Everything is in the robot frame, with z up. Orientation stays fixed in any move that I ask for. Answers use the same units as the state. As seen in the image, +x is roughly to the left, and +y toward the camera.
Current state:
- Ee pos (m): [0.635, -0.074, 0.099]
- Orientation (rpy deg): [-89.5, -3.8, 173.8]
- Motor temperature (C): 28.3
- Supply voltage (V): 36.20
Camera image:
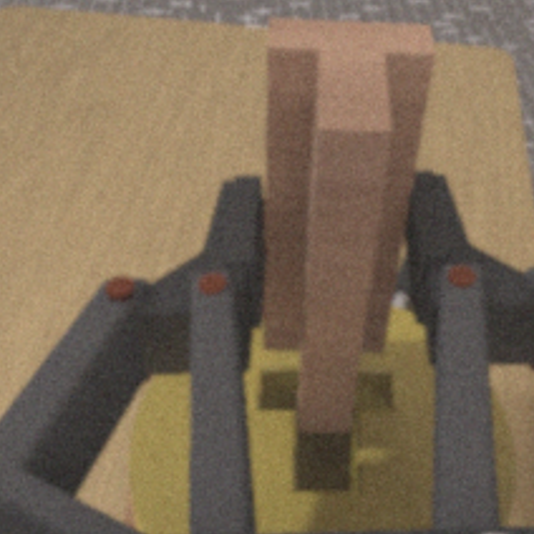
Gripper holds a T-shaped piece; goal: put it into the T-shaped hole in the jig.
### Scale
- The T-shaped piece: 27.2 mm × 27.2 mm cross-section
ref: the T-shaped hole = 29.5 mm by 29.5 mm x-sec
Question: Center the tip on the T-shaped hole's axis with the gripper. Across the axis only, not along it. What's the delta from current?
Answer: [0.000, 0.007, 0.000]
